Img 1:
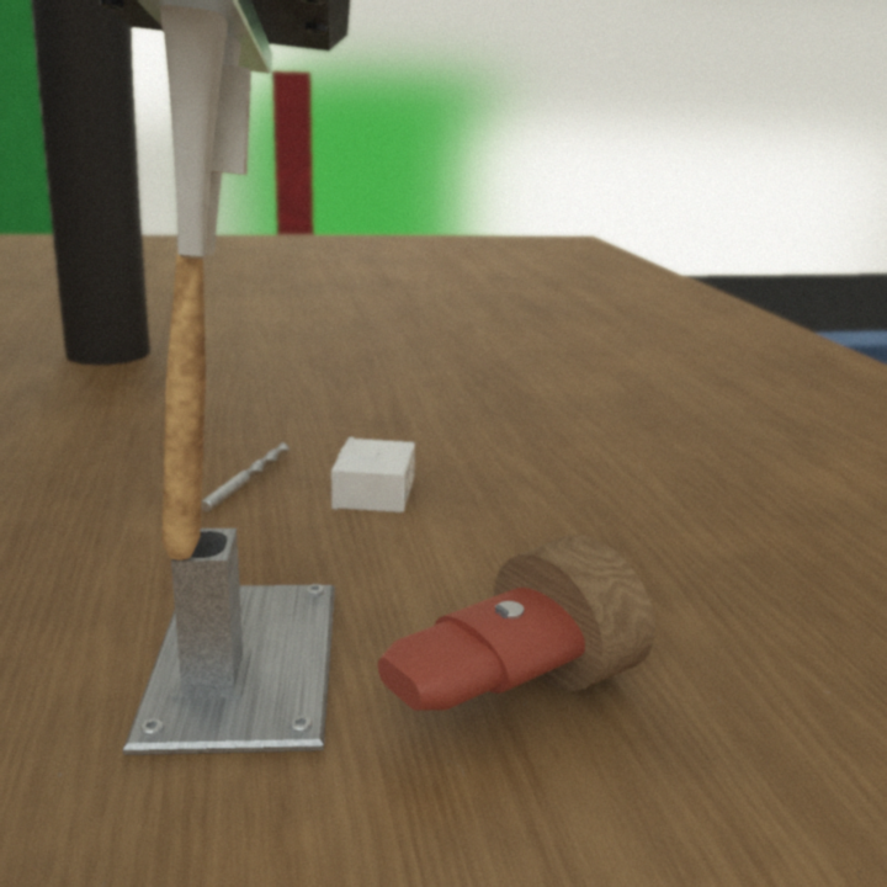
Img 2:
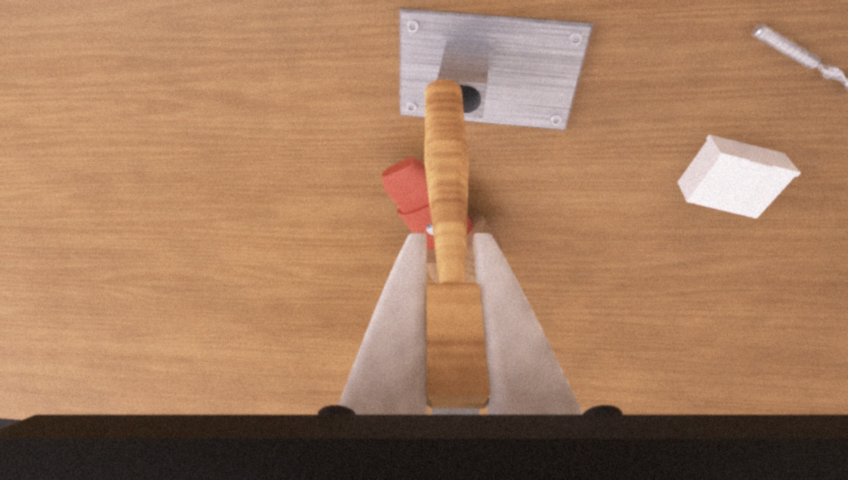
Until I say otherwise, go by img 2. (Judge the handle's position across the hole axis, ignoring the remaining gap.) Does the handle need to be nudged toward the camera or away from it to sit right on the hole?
Away from it
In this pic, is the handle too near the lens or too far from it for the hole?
Too near
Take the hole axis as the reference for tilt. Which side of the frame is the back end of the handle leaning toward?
Right
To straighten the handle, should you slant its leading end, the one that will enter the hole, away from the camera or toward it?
away
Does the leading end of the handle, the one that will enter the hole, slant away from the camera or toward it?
toward
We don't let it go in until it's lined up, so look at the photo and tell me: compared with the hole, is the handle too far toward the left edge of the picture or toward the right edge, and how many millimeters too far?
Toward the left edge, 6.7 mm
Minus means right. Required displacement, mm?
-6.7 mm
